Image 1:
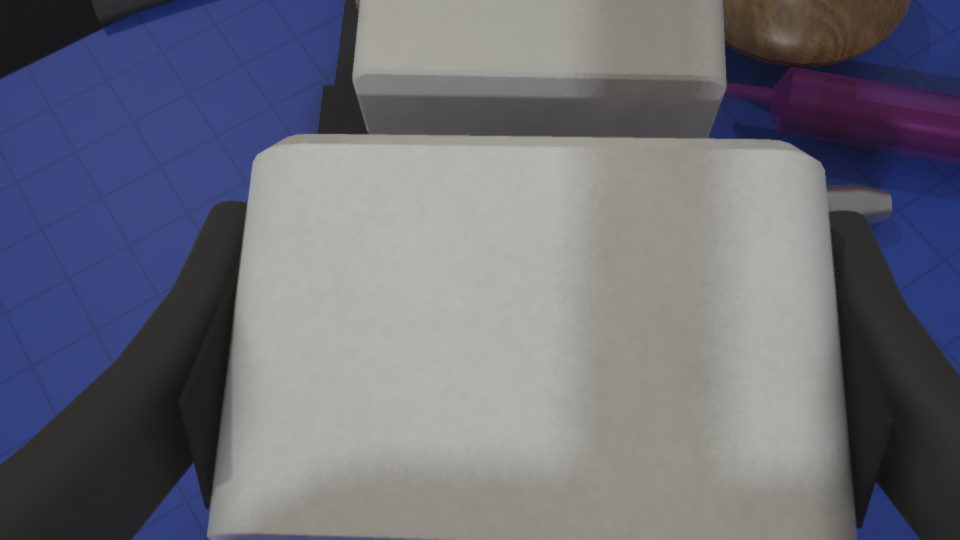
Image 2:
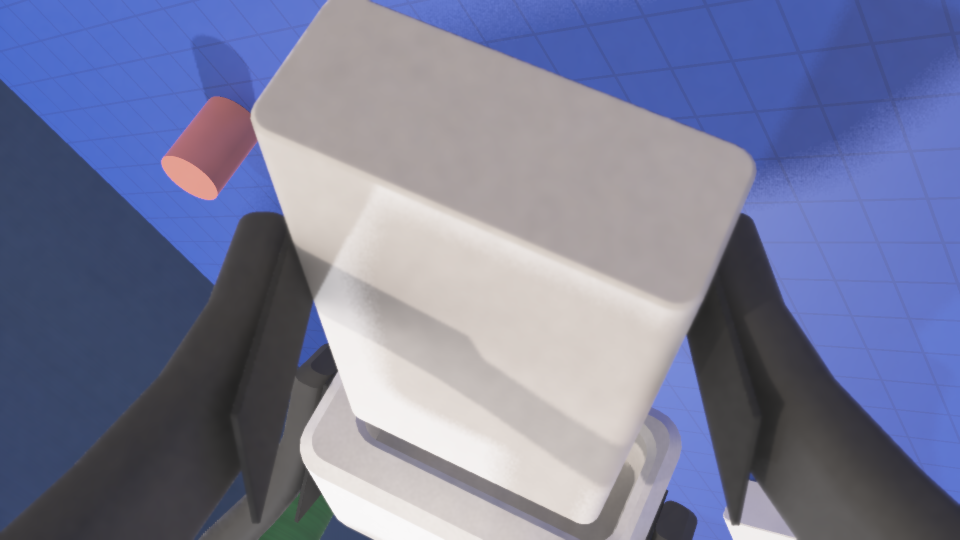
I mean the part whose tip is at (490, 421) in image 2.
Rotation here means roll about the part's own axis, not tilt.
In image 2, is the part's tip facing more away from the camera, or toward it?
away

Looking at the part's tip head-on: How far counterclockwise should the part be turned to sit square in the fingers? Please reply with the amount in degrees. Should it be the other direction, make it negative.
-25.4

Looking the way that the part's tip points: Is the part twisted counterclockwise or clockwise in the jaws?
clockwise

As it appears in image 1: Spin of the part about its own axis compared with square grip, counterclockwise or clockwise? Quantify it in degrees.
25.4° counterclockwise

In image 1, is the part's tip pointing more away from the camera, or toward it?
toward

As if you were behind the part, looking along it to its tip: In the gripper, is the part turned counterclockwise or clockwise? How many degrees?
25.4° clockwise
